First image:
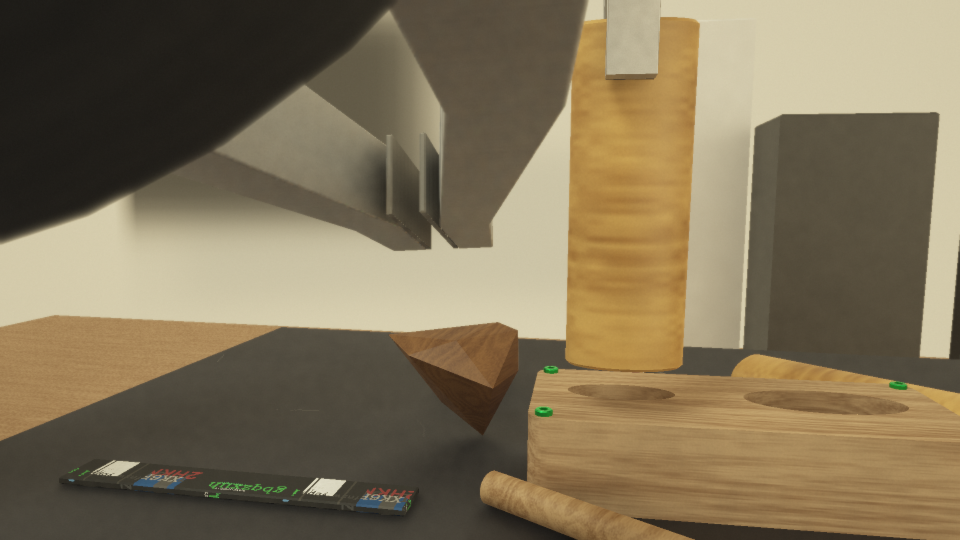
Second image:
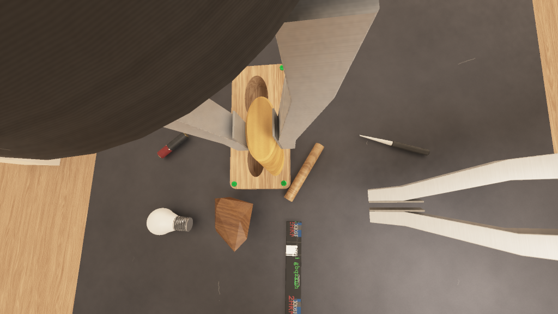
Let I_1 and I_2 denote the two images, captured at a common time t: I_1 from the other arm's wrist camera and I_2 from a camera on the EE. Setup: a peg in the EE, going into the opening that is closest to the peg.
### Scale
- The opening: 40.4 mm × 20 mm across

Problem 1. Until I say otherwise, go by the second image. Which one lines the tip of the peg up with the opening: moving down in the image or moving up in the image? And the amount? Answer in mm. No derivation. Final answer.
Up, 0.8 mm
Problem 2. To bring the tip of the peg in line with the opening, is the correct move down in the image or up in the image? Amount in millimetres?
Up, 0.8 mm
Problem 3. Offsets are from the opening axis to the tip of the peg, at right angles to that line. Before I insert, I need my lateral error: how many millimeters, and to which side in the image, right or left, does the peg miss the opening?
24.2 mm, right
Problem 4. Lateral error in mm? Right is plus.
24.2 mm
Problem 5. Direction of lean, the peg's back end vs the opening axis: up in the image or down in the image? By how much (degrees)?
0.0°
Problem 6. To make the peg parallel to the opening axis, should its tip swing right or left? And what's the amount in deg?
Right, 3.3°
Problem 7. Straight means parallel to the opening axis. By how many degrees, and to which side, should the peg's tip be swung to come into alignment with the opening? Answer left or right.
3.3 degrees, right
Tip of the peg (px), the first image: [623, 364]
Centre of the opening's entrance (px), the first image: [620, 391]
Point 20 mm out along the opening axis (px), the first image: [622, 340]
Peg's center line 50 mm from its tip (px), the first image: [628, 220]
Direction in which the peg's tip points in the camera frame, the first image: [0.00, 0.99, 0.17]
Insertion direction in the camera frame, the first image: [-0.01, 0.99, 0.11]
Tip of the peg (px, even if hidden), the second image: [275, 157]
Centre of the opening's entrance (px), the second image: [256, 159]
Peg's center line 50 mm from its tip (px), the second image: [270, 148]
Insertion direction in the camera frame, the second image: [0.11, 0.15, 0.98]
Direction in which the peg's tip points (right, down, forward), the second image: [0.06, 0.15, 0.99]
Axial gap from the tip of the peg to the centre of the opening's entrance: 16.9 mm
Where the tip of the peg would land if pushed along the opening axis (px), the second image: [277, 159]
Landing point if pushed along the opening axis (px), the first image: [621, 411]
